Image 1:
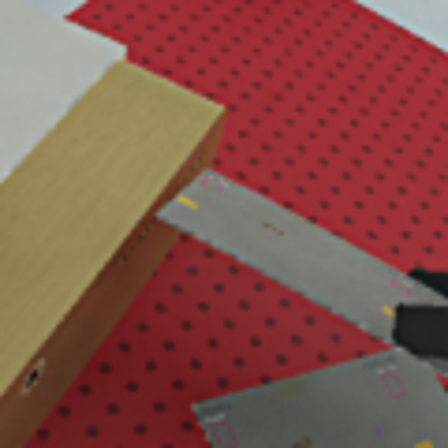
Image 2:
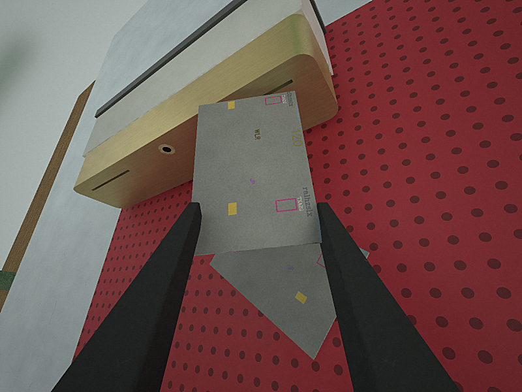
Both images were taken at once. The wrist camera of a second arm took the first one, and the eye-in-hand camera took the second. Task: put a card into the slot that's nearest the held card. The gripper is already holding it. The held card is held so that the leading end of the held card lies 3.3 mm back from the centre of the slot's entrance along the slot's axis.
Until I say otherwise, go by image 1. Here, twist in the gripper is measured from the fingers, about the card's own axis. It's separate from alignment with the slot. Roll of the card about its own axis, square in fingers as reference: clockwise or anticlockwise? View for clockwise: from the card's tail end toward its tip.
anticlockwise
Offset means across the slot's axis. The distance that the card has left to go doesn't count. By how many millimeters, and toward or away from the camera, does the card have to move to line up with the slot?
3.3 mm away from the camera.
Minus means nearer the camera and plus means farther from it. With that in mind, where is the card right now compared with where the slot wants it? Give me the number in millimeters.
-3.3 mm
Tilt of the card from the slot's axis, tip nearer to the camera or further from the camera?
nearer
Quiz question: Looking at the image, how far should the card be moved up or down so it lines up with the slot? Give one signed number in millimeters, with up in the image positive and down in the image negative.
-6.0 mm
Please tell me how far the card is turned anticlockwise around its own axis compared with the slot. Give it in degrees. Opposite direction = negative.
-25
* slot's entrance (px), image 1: [165, 204]
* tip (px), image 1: [183, 190]
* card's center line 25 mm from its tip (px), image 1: [261, 231]
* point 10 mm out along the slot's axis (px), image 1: [196, 220]
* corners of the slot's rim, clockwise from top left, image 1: [205, 150], [203, 155], [120, 265], [121, 260]
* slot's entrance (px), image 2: [250, 103]
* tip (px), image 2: [246, 98]
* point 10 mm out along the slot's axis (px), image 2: [250, 116]
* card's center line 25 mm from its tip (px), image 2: [247, 132]
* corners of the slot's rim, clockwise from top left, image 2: [213, 122], [290, 79], [292, 82], [216, 124]
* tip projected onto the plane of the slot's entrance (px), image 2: [246, 94]
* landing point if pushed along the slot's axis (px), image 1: [172, 184]
